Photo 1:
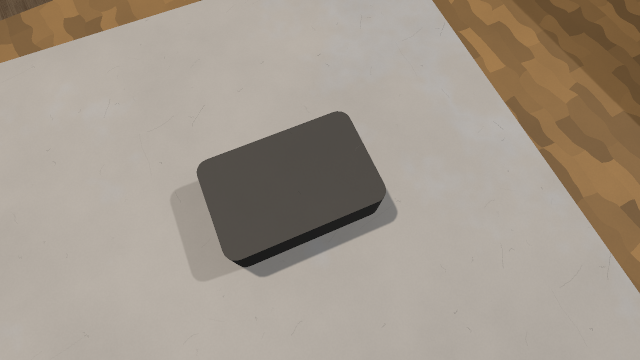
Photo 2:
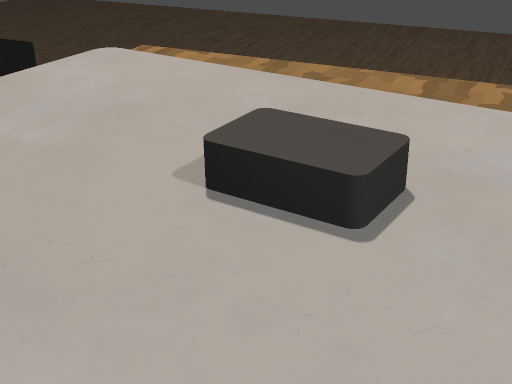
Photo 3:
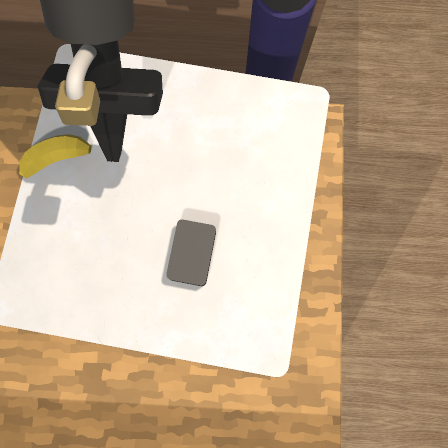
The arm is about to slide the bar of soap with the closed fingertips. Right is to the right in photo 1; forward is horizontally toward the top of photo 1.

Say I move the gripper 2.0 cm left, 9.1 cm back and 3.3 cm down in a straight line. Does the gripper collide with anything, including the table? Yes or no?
No
